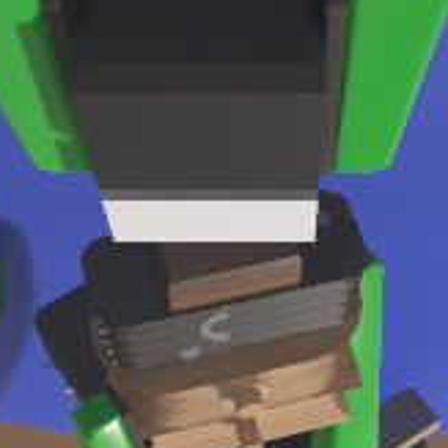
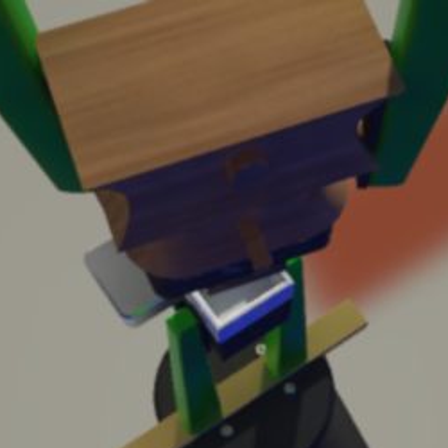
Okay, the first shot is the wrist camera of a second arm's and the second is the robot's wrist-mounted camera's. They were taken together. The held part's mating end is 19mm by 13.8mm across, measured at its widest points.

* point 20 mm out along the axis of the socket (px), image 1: (226, 273)
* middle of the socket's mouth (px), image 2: (235, 279)
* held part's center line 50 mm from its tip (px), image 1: (231, 385)
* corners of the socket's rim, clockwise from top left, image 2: (188, 278), (251, 239), (282, 280), (219, 320)
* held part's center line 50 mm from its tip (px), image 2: (218, 74)
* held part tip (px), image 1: (223, 228)
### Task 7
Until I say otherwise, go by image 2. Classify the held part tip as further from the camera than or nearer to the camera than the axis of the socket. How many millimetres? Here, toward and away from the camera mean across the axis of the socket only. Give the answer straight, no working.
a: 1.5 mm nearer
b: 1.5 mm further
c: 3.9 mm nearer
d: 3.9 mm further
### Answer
a
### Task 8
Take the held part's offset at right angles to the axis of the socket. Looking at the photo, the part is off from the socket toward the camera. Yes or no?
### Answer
Yes
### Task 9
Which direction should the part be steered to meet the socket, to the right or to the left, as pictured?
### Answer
It should be steered to the left.
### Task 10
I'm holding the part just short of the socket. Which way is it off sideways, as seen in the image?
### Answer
Right.
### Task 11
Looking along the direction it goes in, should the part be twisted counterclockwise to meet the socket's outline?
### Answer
Yes.
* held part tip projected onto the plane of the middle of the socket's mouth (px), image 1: (217, 165)
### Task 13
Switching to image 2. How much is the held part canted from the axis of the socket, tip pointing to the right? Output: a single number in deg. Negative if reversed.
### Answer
1
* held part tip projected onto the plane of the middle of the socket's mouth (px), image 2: (239, 284)
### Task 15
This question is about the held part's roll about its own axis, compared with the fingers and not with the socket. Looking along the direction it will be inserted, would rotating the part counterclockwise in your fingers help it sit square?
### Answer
No
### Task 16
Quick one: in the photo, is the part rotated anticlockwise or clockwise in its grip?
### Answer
It's rotated anticlockwise in its grip.
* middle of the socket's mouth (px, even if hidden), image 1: (216, 177)
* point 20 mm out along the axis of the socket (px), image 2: (231, 234)
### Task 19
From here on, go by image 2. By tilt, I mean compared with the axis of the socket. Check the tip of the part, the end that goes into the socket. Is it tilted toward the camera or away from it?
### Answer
Away from it
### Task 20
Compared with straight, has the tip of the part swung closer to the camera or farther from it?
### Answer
farther
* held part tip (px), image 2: (238, 259)
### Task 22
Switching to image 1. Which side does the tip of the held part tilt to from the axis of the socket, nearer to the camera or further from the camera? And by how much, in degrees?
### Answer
nearer, 1°
